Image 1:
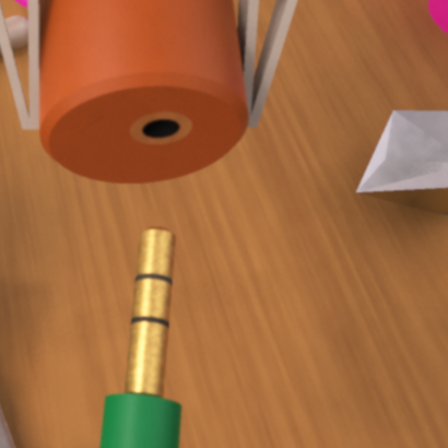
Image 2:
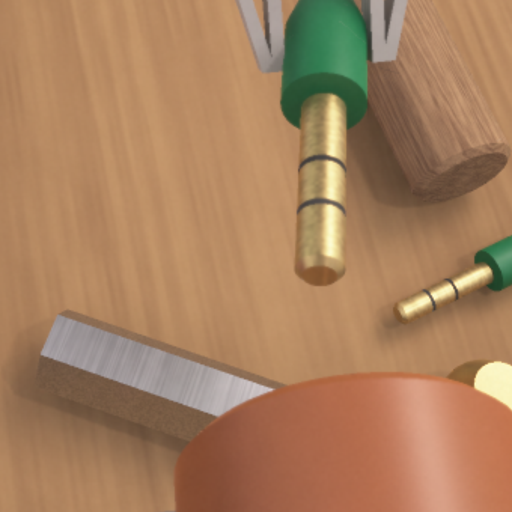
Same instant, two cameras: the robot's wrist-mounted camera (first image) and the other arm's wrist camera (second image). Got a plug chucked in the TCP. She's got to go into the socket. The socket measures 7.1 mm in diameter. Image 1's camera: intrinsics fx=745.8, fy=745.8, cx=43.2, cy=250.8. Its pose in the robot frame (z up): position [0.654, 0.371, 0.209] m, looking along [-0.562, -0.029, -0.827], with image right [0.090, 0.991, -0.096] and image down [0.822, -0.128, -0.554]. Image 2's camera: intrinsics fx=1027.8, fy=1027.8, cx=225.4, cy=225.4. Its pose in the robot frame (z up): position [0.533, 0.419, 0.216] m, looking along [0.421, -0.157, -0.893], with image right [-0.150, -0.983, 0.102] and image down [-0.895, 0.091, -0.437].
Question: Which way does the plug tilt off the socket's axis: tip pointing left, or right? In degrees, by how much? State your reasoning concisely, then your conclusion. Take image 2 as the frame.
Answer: Tip at (319, 276)
50 mm back along its center line: (326, 12)
If it were straight, that would be at (276, 10)
The difference has a component of 48.5 px right
At about 6.53 px/mm, that's 48.5 / 6.53 = 7.4 mm
Its rear end leans asin(7.4 / 50) = 9° that way, so its tip points left
=> 9 degrees left
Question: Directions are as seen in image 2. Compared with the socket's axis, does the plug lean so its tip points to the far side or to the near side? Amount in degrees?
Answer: 2 degrees to the near side
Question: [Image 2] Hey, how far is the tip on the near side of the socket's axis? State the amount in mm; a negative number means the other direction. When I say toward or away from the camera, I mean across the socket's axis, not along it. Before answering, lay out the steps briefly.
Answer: Image 2: tip at (319, 276), socket at (324, 436)
Image 1: tip at (158, 231), socket at (160, 128)
Let g be the gap along the axis, d the offset away from image 2's camera, and s the offset to the right in image 2
s ≈ 2.3 mm
In image 2 it looks 19.4 mm out along the axis: 0.9 g - 0.43 d = 19.4
In image 1 it looks 17.7 mm out along the axis: 0.86 g + 0.48 d - 0.17 s = 17.7
Solving: g = 21.3 mm, d = -0.5 mm
=> 0.5
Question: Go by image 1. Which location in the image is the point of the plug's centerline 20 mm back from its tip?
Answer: (148, 342)
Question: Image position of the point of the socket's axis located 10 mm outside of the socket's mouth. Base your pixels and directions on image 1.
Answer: (165, 176)
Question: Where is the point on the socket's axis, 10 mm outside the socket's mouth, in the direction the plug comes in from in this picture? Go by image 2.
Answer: (313, 359)
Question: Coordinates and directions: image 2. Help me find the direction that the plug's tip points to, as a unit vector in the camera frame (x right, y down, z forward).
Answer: [-0.08, 0.78, -0.62]
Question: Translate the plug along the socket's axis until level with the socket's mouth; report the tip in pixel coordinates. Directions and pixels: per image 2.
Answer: (344, 432)
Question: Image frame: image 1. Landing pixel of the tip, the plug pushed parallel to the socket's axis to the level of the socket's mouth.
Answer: (149, 126)
